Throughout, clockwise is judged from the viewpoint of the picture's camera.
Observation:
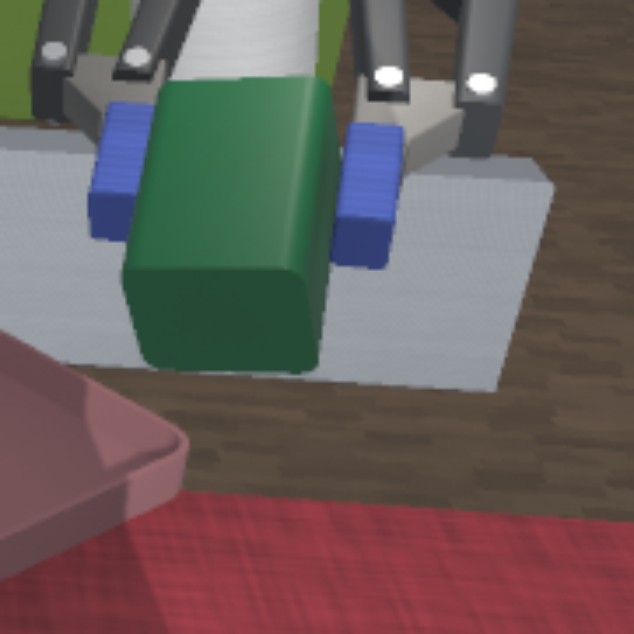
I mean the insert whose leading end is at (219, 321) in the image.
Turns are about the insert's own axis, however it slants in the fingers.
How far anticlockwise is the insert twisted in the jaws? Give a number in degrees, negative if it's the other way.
10
